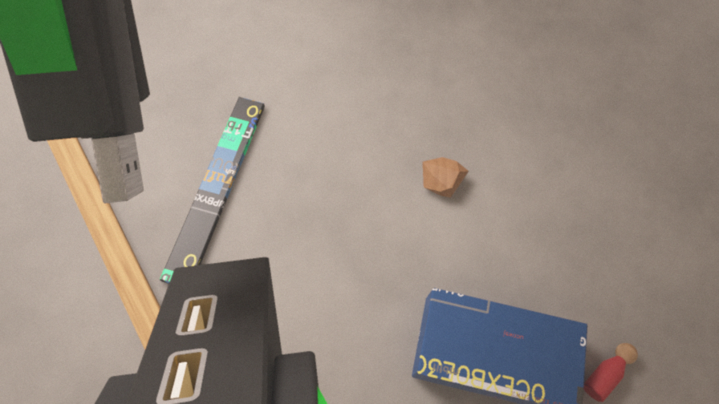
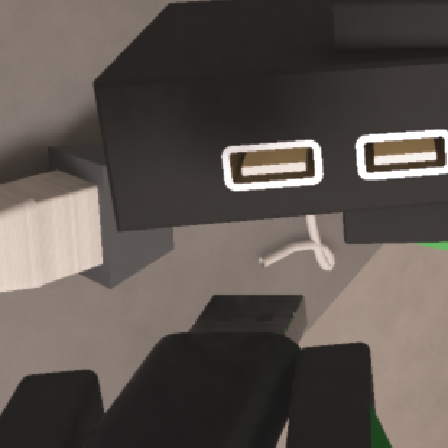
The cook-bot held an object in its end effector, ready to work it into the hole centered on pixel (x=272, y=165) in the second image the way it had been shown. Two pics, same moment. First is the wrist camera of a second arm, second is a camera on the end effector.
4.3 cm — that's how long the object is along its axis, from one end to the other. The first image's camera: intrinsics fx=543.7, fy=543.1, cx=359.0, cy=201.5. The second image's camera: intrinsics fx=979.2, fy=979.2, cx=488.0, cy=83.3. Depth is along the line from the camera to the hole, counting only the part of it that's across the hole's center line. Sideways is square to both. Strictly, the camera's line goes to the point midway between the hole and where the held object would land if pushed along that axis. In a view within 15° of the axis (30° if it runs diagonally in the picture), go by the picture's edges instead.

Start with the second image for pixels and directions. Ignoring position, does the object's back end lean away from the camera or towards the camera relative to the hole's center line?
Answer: Away
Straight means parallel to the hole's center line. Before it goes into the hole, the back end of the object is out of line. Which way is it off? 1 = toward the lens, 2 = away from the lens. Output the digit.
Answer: 2
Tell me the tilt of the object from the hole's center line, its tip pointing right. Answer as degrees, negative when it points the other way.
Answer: 10
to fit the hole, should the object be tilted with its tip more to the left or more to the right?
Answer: left
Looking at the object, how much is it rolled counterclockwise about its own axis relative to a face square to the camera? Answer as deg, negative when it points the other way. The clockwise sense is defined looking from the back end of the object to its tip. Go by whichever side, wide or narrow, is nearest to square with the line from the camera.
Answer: 32
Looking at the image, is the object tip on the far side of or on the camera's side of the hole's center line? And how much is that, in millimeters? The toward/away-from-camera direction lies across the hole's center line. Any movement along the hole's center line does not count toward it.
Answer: Far side, 8.7 mm
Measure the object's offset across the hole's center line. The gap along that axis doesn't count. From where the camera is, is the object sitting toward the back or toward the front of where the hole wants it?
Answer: back
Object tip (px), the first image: (124, 197)
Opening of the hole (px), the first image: (197, 314)
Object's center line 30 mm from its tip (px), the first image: (96, 36)
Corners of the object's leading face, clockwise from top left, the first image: (102, 203), (121, 193), (144, 191), (128, 201)
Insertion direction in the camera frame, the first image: [0.06, 0.93, 0.36]
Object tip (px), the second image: (260, 309)
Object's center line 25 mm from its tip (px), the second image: (190, 432)
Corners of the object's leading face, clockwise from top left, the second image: (212, 293), (305, 293), (308, 325), (216, 325)
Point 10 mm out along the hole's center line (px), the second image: (266, 190)
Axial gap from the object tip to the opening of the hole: 27.9 mm
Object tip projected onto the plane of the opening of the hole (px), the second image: (279, 220)
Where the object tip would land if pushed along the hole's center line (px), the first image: (153, 320)
